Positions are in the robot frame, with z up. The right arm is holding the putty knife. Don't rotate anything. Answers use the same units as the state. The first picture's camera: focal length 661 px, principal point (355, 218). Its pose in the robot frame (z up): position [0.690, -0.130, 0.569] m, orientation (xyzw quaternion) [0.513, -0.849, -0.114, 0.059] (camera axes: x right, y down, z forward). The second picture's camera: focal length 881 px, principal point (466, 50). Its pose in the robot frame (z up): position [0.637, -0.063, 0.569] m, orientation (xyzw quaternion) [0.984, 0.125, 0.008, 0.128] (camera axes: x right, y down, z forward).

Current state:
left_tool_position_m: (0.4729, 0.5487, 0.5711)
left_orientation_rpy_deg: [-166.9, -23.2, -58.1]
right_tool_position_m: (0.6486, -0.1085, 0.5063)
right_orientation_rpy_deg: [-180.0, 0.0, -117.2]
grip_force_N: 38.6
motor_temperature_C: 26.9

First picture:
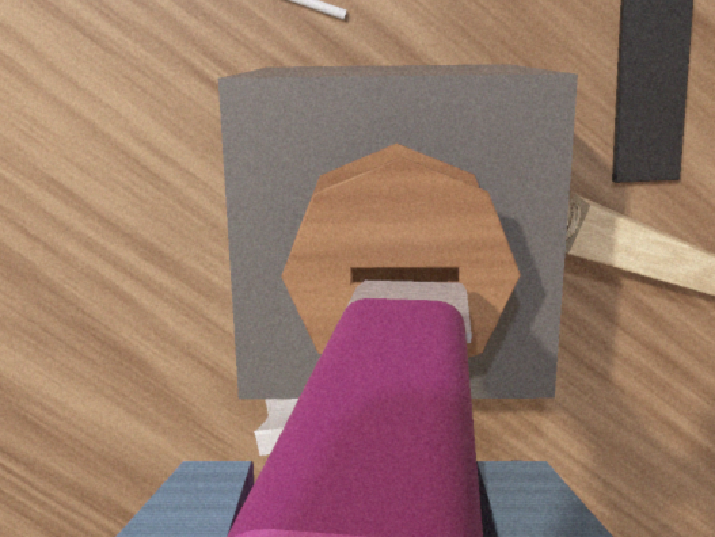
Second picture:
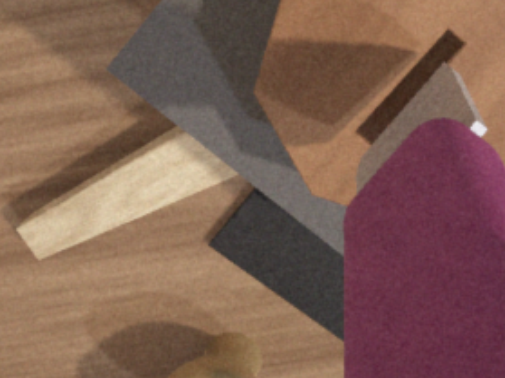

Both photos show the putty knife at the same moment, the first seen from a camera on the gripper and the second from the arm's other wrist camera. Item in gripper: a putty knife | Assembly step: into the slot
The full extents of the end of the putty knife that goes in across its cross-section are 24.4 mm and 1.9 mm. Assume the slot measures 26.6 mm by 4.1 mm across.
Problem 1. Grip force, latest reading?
38.6 N
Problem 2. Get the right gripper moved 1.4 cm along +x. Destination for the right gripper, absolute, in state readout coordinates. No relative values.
(0.6626, -0.1085, 0.5063)
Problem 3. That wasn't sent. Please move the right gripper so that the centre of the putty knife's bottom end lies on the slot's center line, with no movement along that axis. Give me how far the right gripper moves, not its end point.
(-0.0003, 0.0016, 0.0000)
